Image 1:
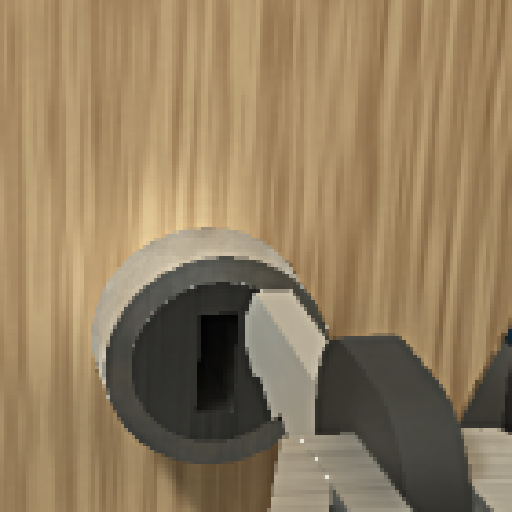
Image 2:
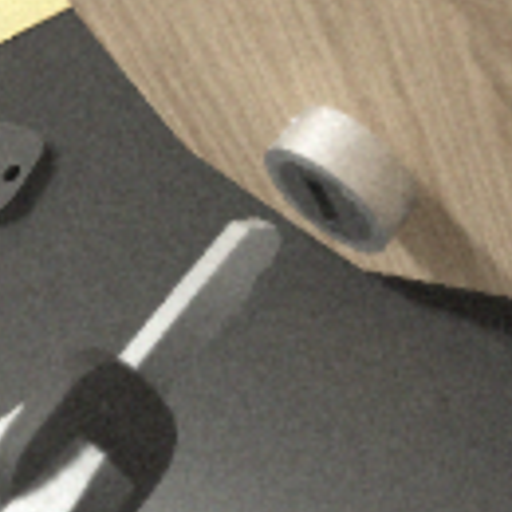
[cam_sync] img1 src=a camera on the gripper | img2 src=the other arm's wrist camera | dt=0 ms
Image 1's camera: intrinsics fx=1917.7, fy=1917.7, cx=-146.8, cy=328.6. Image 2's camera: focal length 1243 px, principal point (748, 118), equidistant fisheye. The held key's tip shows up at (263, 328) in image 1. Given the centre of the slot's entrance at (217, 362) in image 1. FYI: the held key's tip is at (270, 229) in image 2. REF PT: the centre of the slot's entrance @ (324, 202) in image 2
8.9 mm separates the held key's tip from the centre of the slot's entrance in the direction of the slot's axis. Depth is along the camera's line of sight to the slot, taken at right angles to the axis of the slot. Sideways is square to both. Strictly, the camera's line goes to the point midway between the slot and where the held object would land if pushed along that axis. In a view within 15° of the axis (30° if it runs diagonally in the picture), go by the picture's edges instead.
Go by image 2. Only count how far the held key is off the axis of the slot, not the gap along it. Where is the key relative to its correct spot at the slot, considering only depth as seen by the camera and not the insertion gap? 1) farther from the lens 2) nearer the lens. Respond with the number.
2
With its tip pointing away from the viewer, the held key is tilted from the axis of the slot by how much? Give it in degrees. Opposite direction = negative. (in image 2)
1
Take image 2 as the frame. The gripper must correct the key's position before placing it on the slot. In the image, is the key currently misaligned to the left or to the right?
To the left
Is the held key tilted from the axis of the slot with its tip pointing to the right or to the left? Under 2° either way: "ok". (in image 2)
ok
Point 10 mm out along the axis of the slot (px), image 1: (243, 412)
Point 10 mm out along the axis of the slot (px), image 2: (275, 264)
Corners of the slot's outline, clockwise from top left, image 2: (303, 175), (322, 184), (344, 228), (326, 219)
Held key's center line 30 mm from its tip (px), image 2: (106, 431)
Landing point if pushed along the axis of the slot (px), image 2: (315, 172)
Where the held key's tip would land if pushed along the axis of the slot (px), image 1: (238, 288)
